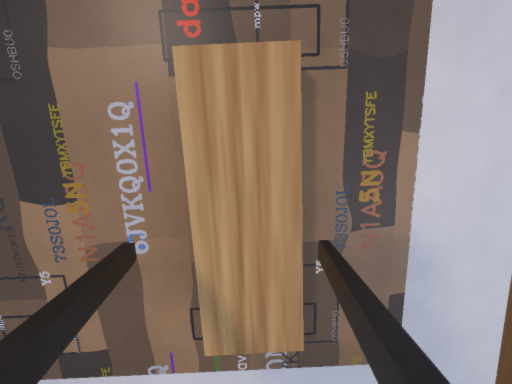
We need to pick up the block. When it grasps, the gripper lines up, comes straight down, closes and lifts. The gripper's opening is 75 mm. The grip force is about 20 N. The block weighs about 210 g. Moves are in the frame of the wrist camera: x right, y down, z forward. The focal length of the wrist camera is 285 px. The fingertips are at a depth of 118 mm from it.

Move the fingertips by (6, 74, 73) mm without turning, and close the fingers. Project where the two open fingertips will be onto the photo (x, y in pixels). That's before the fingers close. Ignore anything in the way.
(190, 339) and (303, 337)

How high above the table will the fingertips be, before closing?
15 mm

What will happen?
The fingers miss it, and close on air.
